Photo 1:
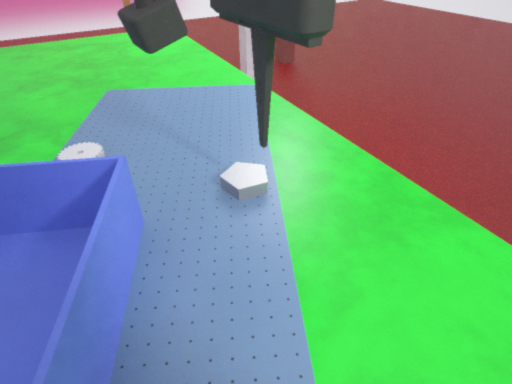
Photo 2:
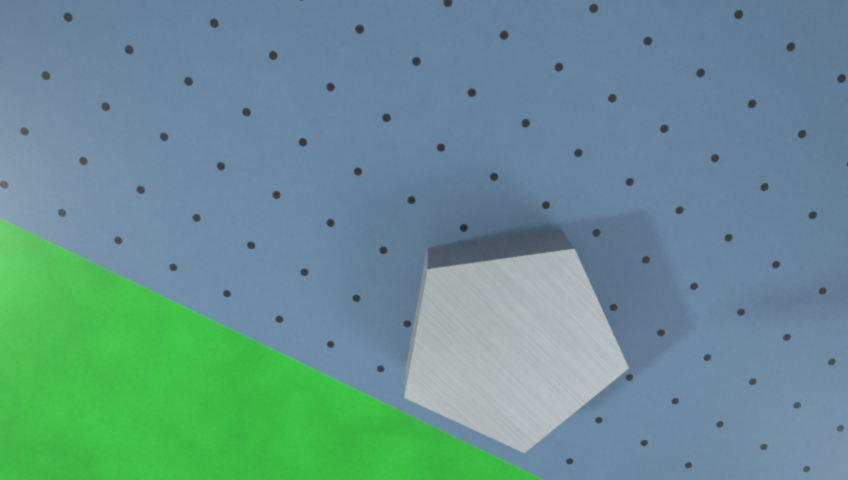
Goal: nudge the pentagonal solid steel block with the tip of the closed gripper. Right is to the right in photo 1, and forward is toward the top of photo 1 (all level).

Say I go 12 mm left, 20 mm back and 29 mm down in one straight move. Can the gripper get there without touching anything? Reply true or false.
true
